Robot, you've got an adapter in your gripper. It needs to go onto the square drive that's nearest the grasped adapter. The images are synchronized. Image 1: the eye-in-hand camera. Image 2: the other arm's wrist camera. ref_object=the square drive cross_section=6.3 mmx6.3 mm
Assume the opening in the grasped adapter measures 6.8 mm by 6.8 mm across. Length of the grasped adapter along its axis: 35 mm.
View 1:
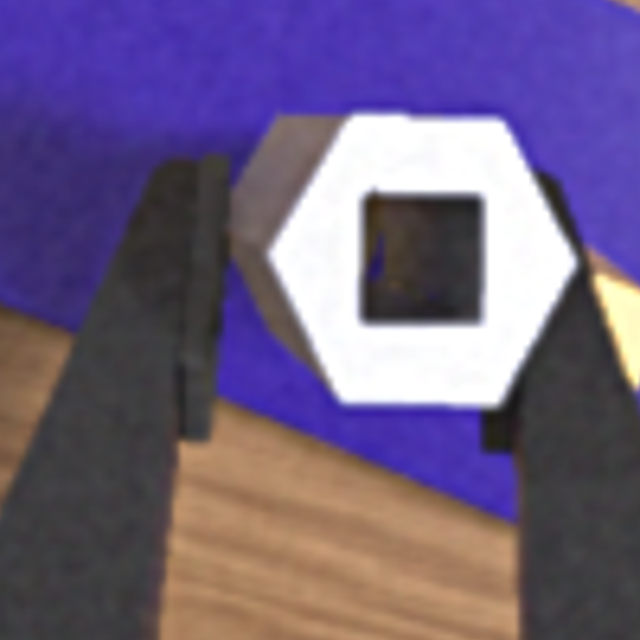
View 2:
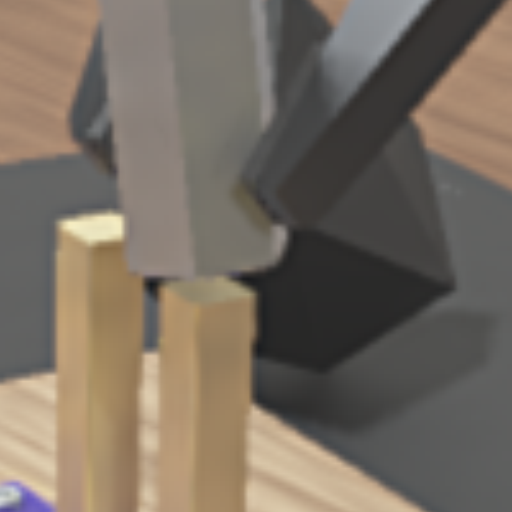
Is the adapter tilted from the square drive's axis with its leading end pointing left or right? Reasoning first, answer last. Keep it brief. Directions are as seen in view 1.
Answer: Leading end at (333, 223)
30 mm back along its center line: (408, 252)
If it were straight, that would be at (322, 257)
The difference has a component of 85.8 px right
At about 19.07 px/mm, that's 85.8 / 19.07 = 4.5 mm
Its back end leans asin(4.5 / 30) = 9° that way, so its leading end points left
Answer: Left
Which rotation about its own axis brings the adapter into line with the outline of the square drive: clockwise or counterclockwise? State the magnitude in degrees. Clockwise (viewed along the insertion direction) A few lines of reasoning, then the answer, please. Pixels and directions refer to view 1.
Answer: Across its leading end, its midline runs from (329, 333) to (337, 115)
Matched to the square drive, that would run from (294, 326) to (371, 122)
So it's rolled about 20° counterclockwise
Answer: Clockwise, 20°
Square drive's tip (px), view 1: (333, 220)
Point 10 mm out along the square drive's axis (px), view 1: (330, 229)
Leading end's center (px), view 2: (208, 258)
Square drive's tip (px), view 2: (207, 289)
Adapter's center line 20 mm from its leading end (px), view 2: (186, 41)
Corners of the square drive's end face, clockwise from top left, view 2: (159, 284), (218, 273), (255, 294), (196, 306)
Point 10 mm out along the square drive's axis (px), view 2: (210, 185)
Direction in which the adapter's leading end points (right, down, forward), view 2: [0.09, 0.95, 0.28]
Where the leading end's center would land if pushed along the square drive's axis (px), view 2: (207, 289)
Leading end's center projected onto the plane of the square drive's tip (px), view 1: (334, 220)
